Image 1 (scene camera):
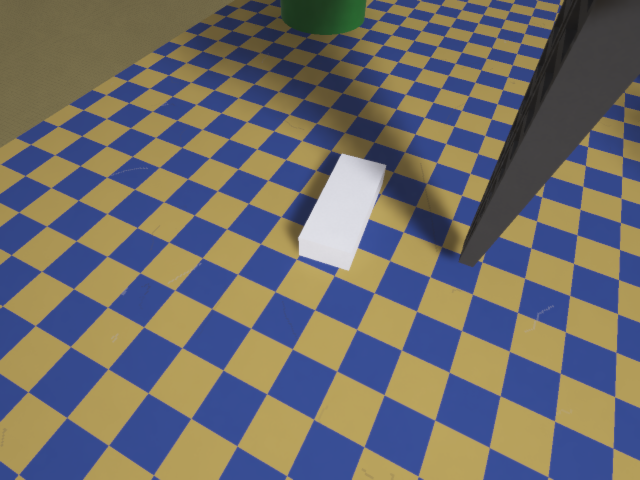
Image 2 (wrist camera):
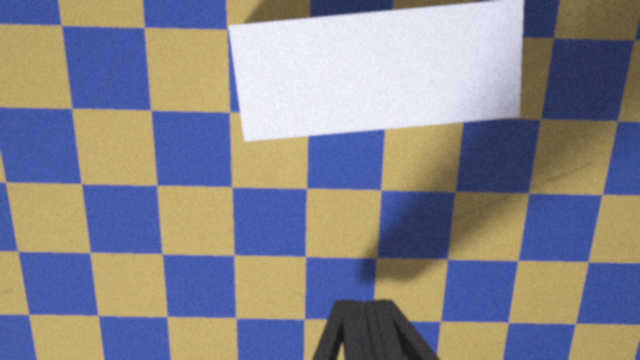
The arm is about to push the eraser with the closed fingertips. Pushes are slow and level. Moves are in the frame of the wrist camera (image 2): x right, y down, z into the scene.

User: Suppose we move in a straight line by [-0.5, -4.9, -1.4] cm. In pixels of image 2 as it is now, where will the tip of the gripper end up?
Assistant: [342, 82]

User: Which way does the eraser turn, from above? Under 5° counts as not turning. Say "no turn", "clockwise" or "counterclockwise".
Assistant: clockwise
